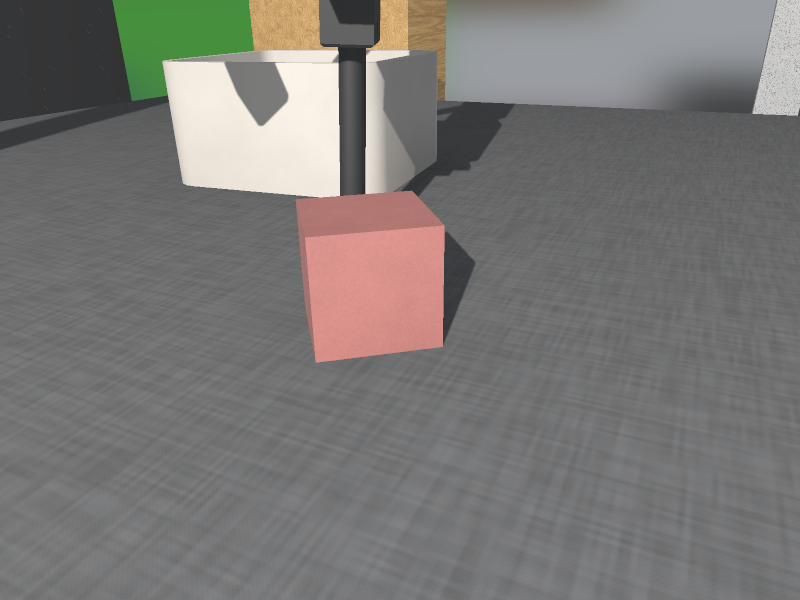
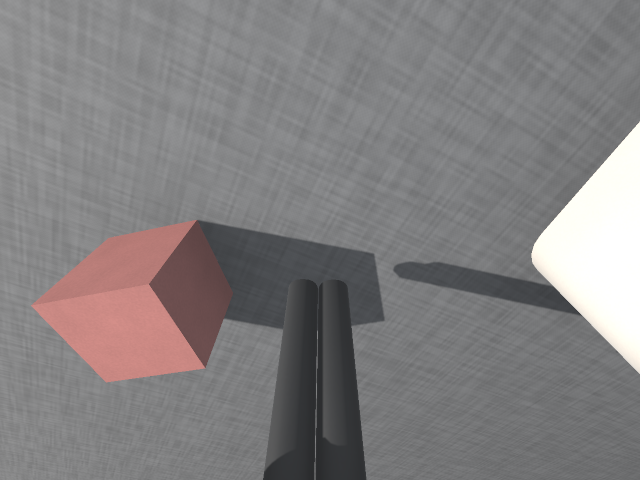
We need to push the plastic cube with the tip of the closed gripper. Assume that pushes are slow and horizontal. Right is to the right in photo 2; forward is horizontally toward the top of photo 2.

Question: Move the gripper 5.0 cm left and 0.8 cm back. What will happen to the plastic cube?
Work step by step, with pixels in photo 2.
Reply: The push goes from [318, 285] to [185, 300].
In photo 2, it goes mostly left.
The center of mass is at [153, 298]. Projected to the push's height, it's at [149, 303].
The push's line passes through the center of mass.
Pushing left, through the center of mass, slides it with almost no turn.
Answer: It slides along with almost no turn.
